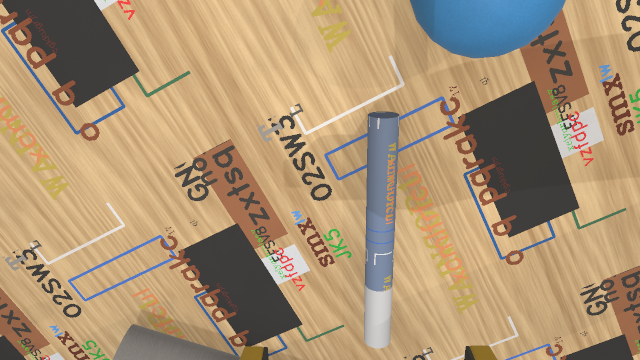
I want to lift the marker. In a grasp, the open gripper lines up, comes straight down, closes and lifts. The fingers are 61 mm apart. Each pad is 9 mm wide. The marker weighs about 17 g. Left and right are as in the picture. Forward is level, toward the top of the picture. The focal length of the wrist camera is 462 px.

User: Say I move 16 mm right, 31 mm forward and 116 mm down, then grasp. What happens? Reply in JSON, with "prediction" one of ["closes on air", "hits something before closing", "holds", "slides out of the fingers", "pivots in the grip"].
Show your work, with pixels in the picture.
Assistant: Open fingertips: (324, 153) and (441, 151)
Their height above the table: 7 mm
Way in: clear.
The fingers overlap it by 9 mm from their tips.
Width at the pads: 15 mm
Once gripped, the pads press on it head-on.
Weight: about 17 g
Center of mass: (379, 238), 50 mm horizontally from the middle of where it's gripped
The pads can hold that.
Answer: {"prediction": "holds"}

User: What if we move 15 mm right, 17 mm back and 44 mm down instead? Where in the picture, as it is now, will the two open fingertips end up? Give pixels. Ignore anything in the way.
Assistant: (319, 316) and (467, 315)

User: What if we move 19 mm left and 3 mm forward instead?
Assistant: (207, 348) and (403, 347)

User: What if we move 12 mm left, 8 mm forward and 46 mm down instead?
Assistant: (253, 260) and (405, 259)

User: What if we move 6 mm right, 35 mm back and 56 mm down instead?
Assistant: (300, 331) and (436, 330)
